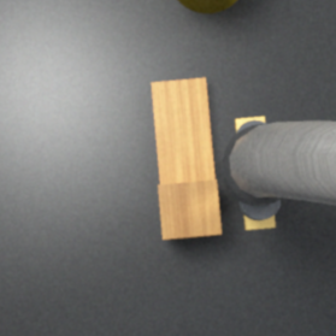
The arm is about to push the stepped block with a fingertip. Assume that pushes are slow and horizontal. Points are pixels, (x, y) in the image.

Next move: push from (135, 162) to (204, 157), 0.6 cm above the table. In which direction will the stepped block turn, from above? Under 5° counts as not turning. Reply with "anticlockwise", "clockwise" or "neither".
clockwise
